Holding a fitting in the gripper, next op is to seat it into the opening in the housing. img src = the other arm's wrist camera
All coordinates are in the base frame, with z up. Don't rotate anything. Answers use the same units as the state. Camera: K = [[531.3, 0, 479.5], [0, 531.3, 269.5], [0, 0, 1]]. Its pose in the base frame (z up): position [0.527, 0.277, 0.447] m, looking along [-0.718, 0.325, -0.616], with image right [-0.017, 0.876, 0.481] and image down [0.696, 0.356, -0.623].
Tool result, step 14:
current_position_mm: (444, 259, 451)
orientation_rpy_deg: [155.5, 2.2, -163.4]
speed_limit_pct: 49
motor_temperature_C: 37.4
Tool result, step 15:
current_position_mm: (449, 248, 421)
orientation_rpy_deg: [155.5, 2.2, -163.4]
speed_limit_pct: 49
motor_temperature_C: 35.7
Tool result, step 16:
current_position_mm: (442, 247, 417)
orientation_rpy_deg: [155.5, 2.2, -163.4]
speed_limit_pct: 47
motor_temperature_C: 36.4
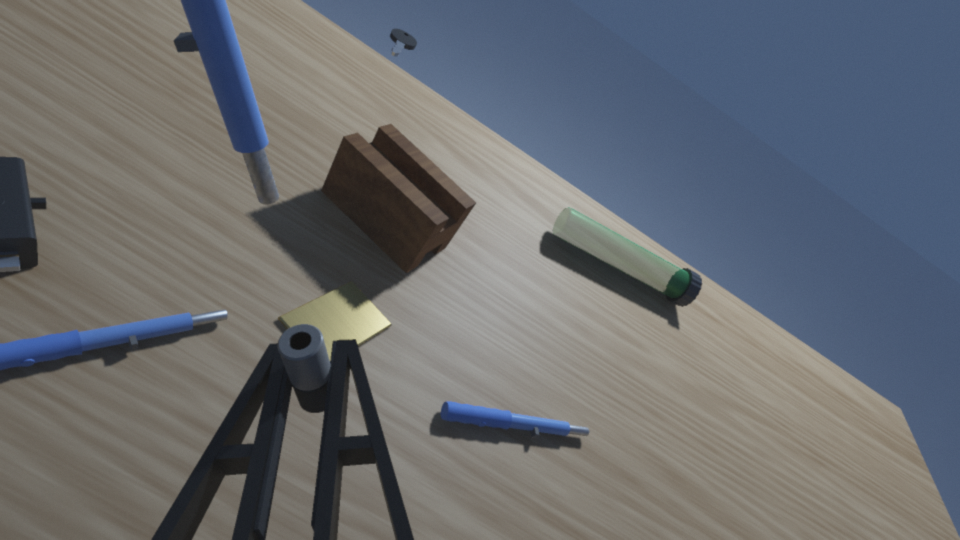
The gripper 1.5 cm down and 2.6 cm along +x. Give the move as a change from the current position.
(26, 0, -15)
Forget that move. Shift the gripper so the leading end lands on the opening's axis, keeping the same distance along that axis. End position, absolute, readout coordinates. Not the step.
(455, 251, 418)
